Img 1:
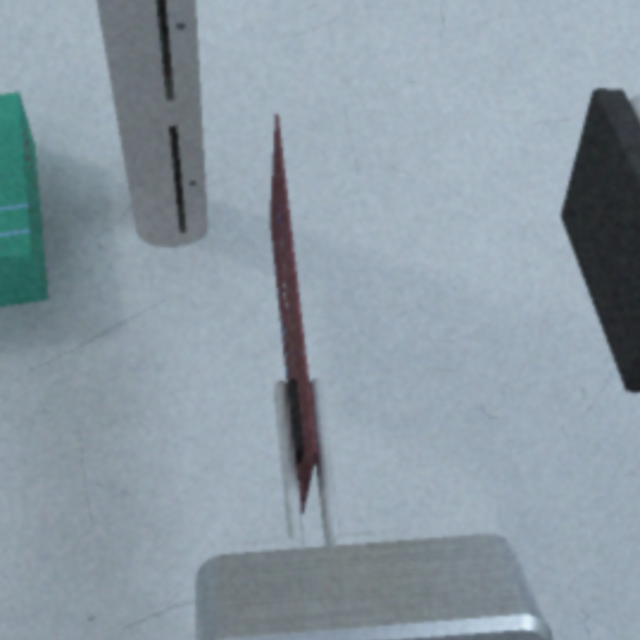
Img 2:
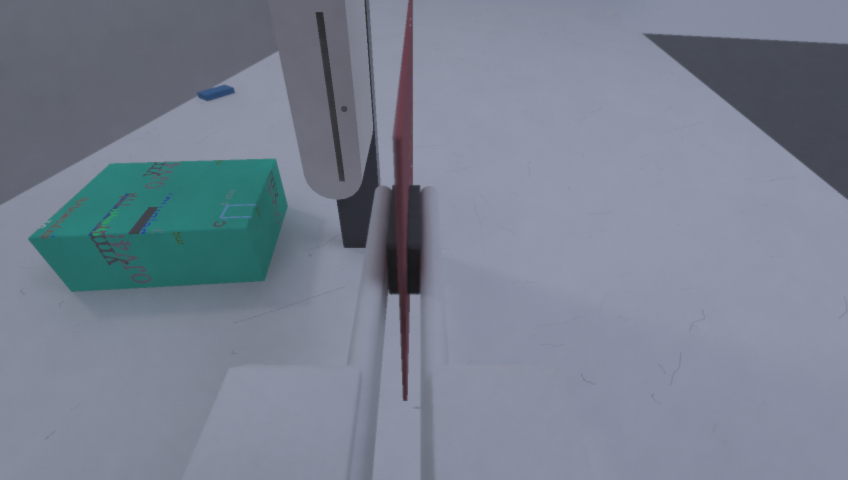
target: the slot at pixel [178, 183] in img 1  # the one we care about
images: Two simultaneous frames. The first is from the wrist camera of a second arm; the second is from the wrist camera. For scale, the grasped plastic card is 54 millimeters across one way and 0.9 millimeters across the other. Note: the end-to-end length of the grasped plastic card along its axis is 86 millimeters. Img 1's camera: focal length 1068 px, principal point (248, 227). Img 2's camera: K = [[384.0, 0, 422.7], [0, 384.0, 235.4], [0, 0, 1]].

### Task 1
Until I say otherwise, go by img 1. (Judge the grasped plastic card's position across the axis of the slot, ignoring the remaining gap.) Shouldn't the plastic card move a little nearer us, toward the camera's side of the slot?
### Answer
No

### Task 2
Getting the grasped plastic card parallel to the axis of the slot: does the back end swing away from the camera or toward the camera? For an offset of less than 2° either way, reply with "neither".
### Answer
neither

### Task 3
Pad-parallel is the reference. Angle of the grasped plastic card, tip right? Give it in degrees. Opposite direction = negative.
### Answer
0
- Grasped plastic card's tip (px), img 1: (273, 170)
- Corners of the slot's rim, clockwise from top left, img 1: (168, 126), (177, 125), (186, 232), (179, 233)
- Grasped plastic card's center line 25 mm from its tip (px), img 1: (282, 253)
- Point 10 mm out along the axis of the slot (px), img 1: (180, 215)
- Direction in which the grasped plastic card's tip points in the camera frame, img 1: [-0.08, -0.88, 0.48]
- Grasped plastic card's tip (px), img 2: (411, 91)
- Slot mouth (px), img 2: (332, 108)
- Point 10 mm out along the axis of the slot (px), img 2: (326, 120)
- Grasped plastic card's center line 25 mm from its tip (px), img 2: (410, 126)
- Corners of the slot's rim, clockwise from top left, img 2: (315, 12), (323, 12), (345, 181), (339, 181)
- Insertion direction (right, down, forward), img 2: [-0.01, -0.63, 0.77]
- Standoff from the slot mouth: 2.0 mm
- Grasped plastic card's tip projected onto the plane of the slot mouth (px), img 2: (411, 89)
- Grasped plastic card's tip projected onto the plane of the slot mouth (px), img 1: (272, 164)
